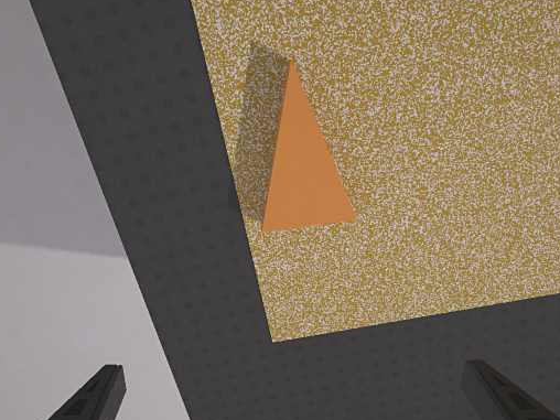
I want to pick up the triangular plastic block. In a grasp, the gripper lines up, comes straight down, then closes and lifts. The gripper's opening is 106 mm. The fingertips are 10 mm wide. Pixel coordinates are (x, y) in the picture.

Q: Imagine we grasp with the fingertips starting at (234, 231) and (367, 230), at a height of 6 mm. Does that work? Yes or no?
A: No
